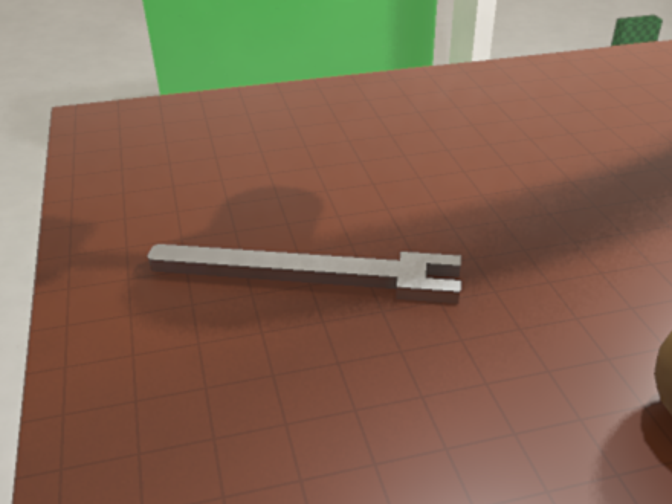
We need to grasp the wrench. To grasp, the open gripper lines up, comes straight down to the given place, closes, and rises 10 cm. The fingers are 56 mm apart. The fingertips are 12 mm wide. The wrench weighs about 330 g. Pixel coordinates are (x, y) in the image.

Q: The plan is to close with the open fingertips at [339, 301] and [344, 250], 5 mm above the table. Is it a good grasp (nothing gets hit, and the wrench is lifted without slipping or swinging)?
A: Yes
